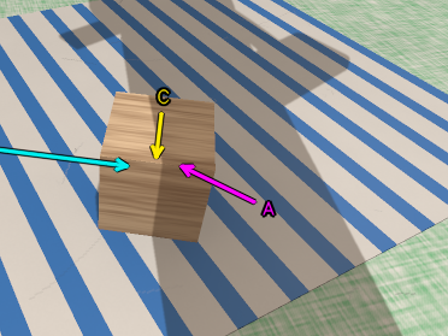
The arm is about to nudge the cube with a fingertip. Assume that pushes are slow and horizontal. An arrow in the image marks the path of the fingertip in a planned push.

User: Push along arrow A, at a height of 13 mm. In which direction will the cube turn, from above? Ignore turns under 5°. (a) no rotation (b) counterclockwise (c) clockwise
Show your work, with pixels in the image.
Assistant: The push goes from (254, 201) to (182, 166).
In the image, it goes mostly left.
The center of mass is at (156, 165). Projected to the push's height, it's at (154, 175).
The push's line passes above the center of mass.
Pushing left, above the center of mass, turns it counterclockwise.
Answer: b
